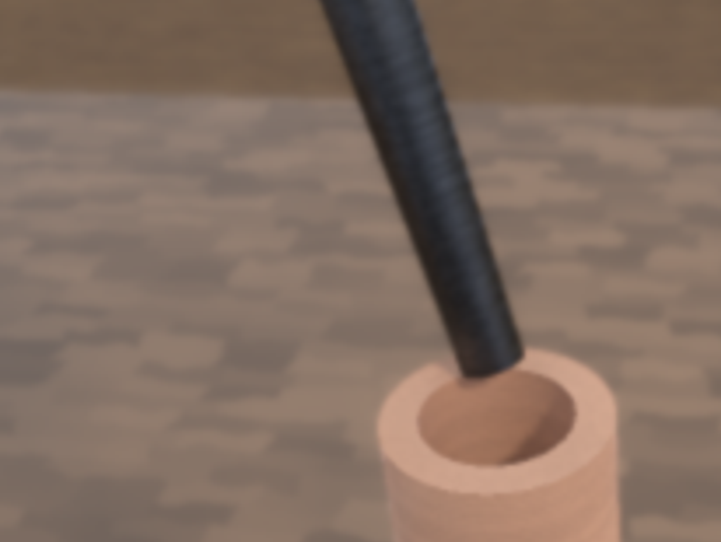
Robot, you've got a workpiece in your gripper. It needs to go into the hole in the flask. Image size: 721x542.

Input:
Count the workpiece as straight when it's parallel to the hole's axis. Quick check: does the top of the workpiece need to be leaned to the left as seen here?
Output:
No.
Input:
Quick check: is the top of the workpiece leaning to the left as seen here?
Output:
Yes.
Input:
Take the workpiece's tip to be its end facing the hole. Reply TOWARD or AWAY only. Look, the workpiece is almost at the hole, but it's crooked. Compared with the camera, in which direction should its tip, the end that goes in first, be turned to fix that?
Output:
AWAY
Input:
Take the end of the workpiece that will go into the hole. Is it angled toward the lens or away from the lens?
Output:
Toward the lens
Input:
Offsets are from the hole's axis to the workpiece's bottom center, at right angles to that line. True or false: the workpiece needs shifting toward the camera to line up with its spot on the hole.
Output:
True
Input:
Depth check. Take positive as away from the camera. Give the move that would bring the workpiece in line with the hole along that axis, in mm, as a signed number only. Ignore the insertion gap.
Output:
-6.3
